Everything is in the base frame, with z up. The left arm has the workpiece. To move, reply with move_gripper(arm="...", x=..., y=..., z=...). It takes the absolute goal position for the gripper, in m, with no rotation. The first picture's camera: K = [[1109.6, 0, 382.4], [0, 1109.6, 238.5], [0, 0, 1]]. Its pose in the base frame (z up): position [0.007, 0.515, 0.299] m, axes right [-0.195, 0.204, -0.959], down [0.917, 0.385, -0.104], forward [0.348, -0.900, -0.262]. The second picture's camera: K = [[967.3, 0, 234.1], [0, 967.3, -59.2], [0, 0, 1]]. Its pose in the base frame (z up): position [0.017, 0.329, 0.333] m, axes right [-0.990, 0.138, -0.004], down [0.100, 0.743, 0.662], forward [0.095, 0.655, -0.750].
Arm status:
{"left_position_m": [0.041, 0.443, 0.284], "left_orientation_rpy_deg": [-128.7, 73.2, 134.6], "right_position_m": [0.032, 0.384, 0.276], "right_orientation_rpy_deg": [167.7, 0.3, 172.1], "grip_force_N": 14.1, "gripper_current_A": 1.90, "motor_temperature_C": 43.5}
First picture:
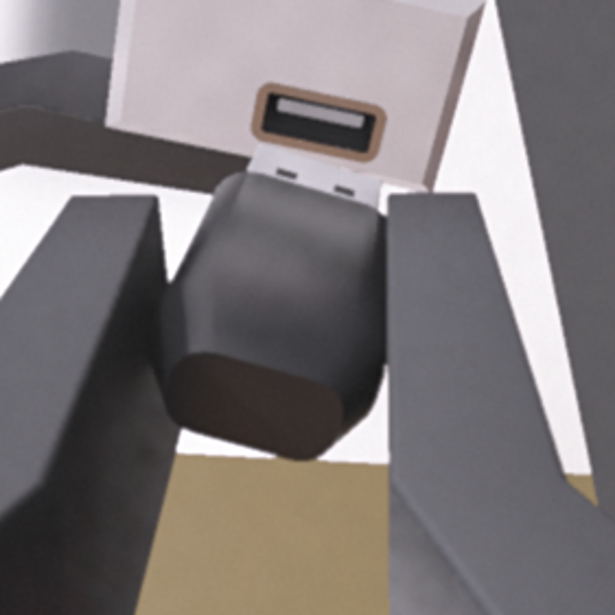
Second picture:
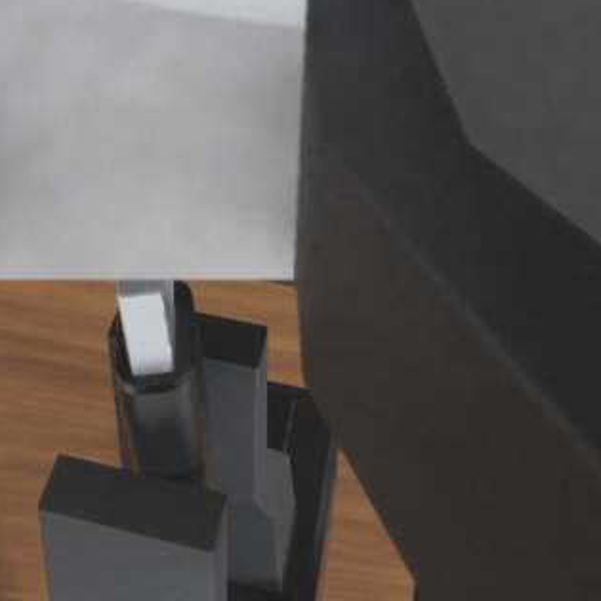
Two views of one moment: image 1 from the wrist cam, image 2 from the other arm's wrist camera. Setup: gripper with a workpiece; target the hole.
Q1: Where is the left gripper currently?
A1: [0.041, 0.443, 0.284]
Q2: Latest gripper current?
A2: 1.90 A
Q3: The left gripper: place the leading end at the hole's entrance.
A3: move_gripper(arm="left", x=0.041, y=0.421, z=0.280)
